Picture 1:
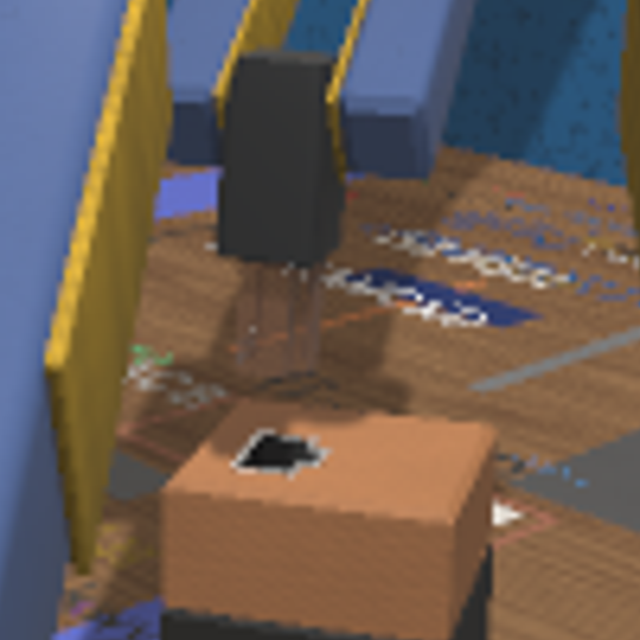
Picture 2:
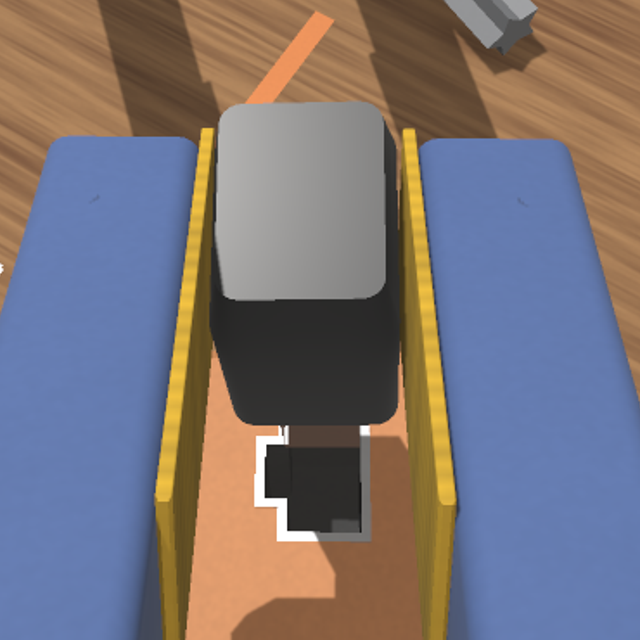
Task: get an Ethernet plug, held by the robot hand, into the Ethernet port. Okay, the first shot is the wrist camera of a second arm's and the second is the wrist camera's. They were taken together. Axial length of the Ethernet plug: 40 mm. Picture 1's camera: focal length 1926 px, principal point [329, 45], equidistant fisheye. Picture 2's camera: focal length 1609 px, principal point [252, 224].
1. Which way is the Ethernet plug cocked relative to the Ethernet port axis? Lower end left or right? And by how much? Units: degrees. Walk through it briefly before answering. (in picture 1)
Lower end at [270, 366]
30 mm back along its center line: [287, 135]
If it were straight, that would be at [275, 137]
The difference has a component of 11.5 px right
At about 8.03 px/mm, that's 11.5 / 8.03 = 1.4 mm
Its top leans asin(1.4 / 30) = 3° that way, so its lower end points left
Answer: left, 3 deg
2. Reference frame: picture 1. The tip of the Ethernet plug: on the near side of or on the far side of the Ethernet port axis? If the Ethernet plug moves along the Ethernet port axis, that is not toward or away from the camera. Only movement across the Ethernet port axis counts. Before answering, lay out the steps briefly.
Picture 1: lower end at [270, 366], Ethernet port at [275, 453]
Picture 2: lower end at [322, 384], Ethernet port at [324, 471]
Let g be the gap along the axis, d the offset away from picture 1's camera, and s the offset to the right in picture 1
s ≈ -0.8 mm
In picture 1 it looks 11.1 mm out along the axis: 0.93 g + 0.37 d = 11.1
In picture 2 it looks 7.7 mm out along the axis: 0.34 g - 0.92 d - 0.22 s = 7.7
Solving: g = 13.2 mm, d = -3.3 mm
Answer: near side
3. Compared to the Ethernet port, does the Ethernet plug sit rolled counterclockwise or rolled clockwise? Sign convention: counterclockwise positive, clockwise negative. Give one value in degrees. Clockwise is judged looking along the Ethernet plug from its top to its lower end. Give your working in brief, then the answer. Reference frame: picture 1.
Across its lower end, its midline runs from [237, 362] to [304, 371]
Matched to the Ethernet port, that would run from [237, 362] to [304, 371]
So it's rolled about 0°
Answer: 0
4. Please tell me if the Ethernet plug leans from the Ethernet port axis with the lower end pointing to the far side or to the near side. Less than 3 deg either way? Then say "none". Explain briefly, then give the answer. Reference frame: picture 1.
If it were straight, the Ethernet plug would be seen about 71° from end-on
It's seen about 75° from end-on
Its top leans 75 - 71 = 4° to the far side, so its lower end points to the near side
Answer: near side
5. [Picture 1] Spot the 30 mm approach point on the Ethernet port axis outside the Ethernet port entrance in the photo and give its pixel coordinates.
[280, 234]
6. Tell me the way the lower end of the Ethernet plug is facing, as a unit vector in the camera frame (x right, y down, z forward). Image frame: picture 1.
[-0.07, 0.99, 0.09]
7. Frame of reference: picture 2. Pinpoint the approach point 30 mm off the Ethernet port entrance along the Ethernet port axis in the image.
[321, 342]
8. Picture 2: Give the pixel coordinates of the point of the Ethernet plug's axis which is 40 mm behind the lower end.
[300, 198]
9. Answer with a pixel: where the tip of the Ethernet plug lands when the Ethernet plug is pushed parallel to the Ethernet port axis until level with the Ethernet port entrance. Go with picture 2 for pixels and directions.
[323, 438]
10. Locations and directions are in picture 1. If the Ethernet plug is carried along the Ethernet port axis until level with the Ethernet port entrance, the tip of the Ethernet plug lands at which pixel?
[268, 462]
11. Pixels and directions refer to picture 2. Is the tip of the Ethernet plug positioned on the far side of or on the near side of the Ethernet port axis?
far side
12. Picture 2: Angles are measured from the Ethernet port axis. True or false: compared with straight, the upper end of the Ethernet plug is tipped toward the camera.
True
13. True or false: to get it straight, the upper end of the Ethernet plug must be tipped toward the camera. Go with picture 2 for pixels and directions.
False
